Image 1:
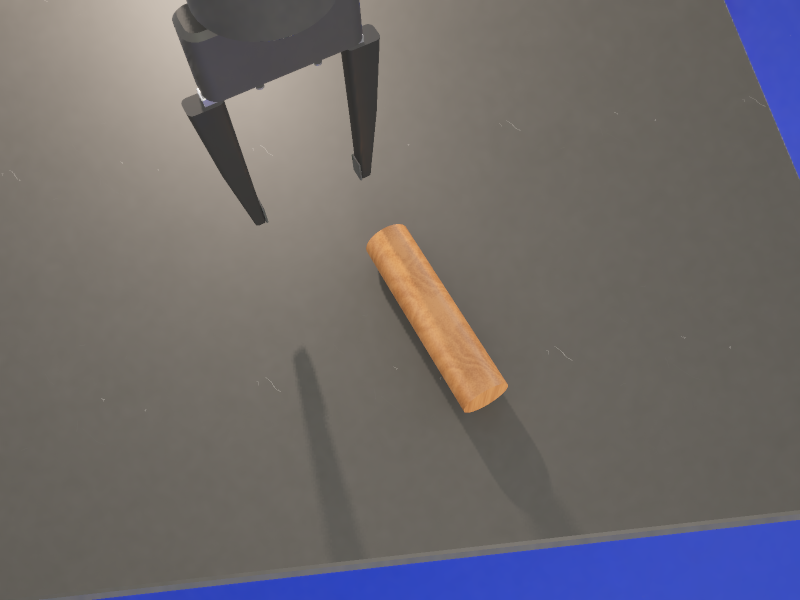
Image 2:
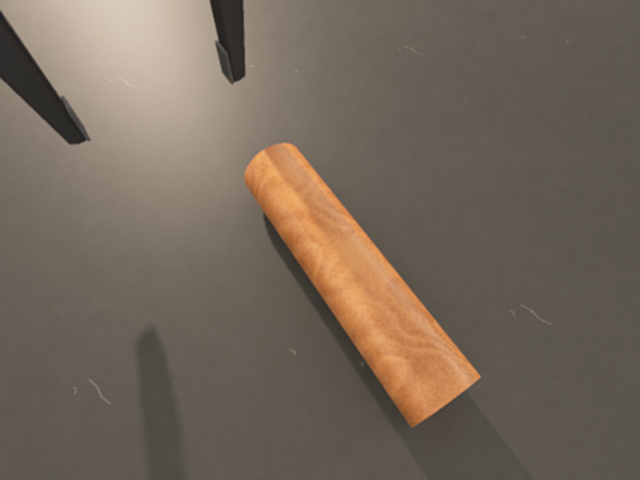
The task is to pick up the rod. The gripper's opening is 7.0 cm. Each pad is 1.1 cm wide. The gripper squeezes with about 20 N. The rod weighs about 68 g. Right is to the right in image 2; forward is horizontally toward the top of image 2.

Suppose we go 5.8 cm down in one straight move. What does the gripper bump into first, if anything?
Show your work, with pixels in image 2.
Path of the gripper's tip: (160, 104) to (192, 180)
Height above the table: 4.5 cm to -1.4 cm
After 4.5 cm, a finger hits the table at (238, 135).
Answer: The table
